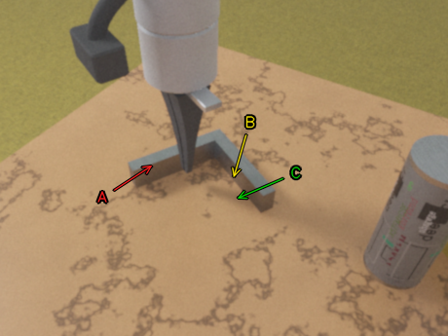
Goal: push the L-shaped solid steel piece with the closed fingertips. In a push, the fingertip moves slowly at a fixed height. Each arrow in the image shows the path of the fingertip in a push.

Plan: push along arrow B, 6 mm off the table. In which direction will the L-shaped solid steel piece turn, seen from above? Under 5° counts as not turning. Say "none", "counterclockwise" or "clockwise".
clockwise
